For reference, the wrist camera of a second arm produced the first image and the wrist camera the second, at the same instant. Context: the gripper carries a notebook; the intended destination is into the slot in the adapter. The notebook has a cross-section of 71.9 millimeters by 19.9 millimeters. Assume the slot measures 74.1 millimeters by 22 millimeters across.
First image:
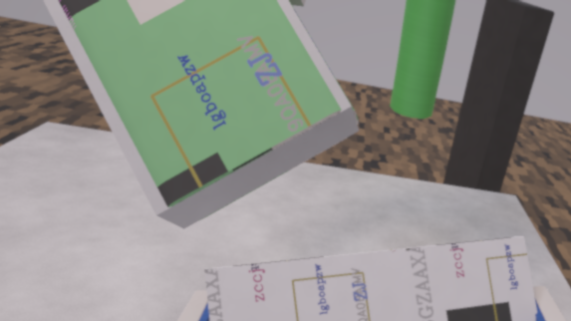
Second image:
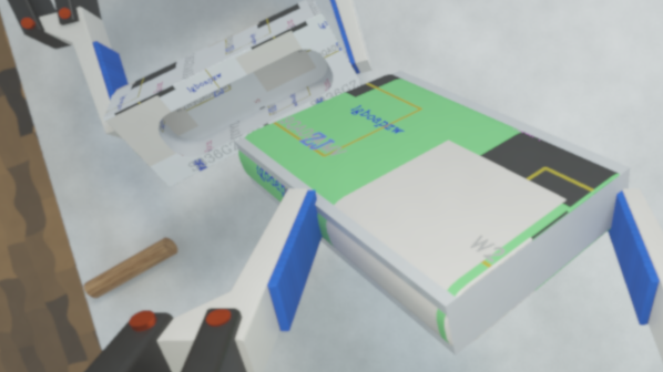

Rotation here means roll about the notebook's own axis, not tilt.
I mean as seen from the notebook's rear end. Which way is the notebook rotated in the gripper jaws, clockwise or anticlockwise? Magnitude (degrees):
anticlockwise, 8°
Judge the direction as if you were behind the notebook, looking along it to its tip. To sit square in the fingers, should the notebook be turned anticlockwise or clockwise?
clockwise
